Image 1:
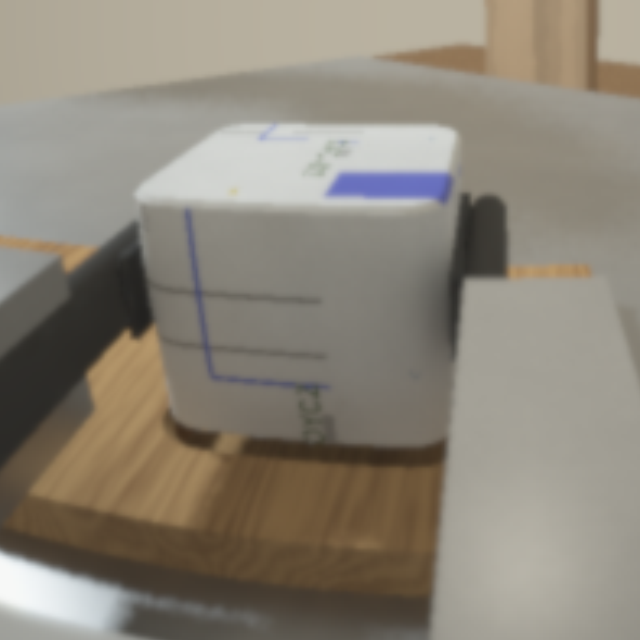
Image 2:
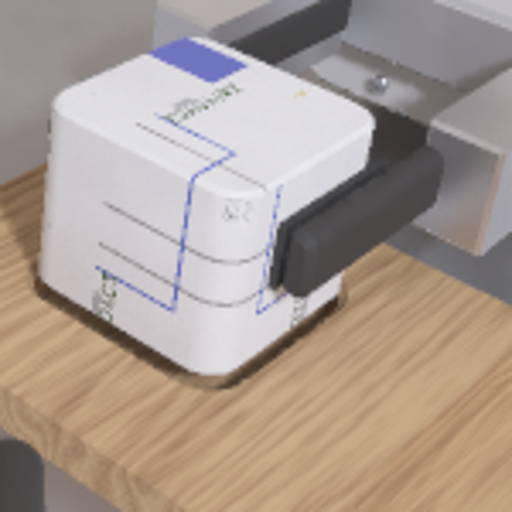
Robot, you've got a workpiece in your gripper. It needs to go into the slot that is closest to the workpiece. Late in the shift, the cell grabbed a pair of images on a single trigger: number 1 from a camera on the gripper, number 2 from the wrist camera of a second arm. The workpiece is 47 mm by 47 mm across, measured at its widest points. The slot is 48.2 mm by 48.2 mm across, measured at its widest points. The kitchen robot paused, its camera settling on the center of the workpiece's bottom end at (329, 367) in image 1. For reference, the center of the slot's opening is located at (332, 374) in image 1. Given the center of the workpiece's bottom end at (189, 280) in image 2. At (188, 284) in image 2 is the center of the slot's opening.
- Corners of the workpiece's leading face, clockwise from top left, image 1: (247, 305), (461, 314), (449, 448), (167, 425)
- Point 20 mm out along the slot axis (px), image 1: (322, 275)
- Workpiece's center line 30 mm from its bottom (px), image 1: (315, 212)
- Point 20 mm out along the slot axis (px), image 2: (201, 199)
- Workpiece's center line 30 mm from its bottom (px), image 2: (209, 150)
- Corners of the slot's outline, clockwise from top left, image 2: (18, 278), (169, 193), (354, 290), (212, 396)
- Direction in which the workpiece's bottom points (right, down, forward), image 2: [-0.09, 0.87, 0.48]
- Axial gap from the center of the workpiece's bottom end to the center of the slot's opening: 1 mm
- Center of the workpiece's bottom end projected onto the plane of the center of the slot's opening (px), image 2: (189, 285)
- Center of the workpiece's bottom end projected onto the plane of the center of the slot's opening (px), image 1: (330, 373)
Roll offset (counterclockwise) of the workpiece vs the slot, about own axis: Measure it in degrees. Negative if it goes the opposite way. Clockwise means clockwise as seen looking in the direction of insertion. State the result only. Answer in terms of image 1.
0.0
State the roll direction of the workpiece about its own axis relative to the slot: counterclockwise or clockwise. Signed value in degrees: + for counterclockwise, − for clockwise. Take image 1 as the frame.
0.0
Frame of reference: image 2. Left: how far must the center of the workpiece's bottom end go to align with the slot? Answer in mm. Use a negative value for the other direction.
0
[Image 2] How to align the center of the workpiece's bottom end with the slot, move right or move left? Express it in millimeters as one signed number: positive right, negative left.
0
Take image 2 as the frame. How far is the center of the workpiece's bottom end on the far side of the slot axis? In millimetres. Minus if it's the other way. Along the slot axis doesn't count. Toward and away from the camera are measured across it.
0
